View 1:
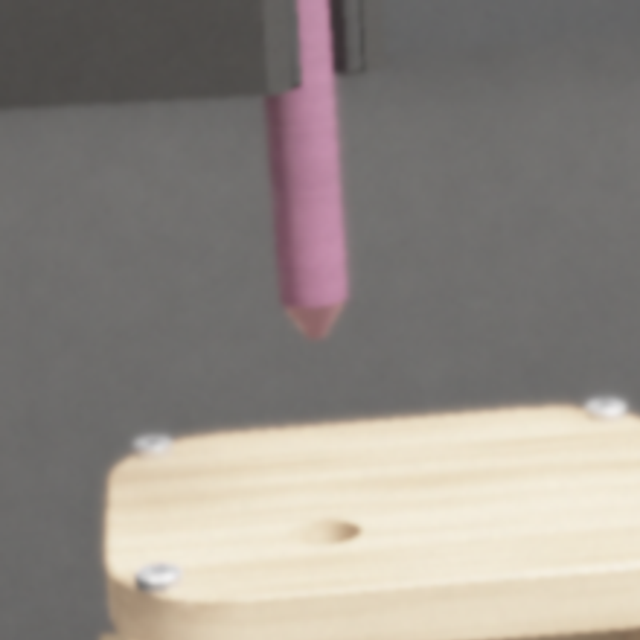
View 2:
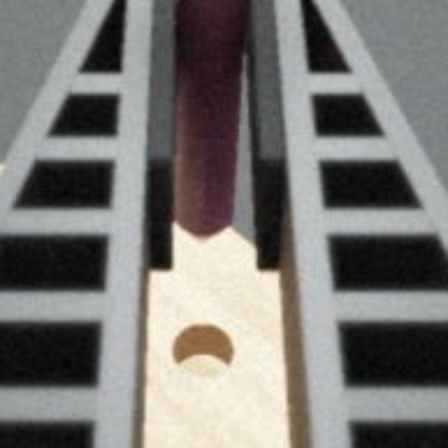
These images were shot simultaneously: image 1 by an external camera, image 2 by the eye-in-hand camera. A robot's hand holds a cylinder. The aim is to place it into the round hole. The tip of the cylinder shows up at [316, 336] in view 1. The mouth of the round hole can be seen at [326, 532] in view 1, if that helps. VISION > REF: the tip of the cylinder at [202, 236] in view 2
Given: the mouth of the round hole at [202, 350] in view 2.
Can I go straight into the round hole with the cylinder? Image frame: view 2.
Yes. It's lined up and straight, so push it straight in.

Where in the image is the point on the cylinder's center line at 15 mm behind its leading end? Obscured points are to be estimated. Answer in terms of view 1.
[305, 190]

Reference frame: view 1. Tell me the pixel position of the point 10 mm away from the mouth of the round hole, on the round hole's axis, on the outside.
[320, 441]

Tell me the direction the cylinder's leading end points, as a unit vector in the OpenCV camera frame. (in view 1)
[0.09, 0.92, 0.38]

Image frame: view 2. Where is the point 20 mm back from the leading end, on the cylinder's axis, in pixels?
[207, 110]

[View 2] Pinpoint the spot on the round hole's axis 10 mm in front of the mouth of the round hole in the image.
[203, 298]

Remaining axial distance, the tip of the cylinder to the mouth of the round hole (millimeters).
21.1 mm

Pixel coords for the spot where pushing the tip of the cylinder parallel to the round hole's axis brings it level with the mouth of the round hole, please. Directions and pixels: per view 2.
[201, 350]

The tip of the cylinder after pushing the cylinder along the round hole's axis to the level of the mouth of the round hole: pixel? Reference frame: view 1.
[327, 531]
